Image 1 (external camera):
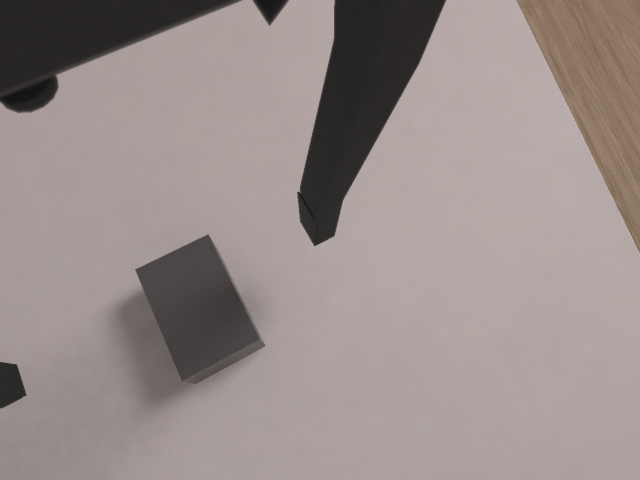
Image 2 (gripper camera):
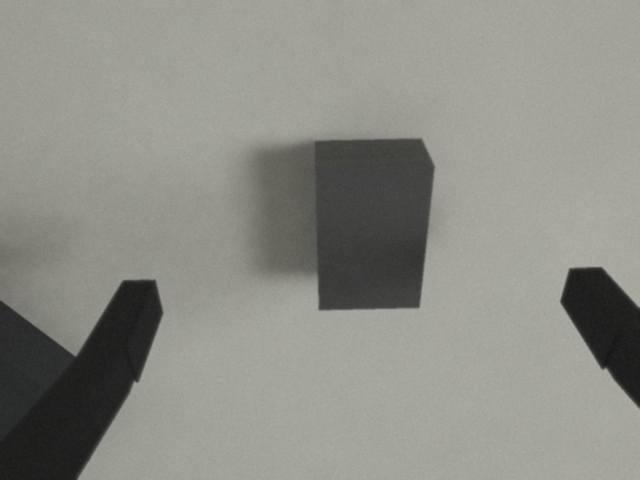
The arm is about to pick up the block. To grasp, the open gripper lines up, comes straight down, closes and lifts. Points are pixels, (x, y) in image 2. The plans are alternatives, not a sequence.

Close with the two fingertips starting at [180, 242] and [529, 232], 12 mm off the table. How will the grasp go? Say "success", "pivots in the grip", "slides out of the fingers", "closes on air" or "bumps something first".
success

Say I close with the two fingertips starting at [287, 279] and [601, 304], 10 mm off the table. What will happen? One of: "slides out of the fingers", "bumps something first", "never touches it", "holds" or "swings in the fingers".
slides out of the fingers

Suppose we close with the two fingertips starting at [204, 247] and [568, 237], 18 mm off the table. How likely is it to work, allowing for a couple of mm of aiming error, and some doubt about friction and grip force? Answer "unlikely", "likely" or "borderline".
borderline

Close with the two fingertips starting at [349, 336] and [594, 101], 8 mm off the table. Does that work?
No

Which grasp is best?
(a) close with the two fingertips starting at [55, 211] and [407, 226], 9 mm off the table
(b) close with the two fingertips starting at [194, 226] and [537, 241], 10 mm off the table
(b)

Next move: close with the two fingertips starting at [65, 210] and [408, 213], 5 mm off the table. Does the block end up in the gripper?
No.

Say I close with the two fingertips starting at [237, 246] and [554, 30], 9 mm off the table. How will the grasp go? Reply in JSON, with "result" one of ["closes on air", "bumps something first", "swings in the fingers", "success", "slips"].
{"result": "slips"}
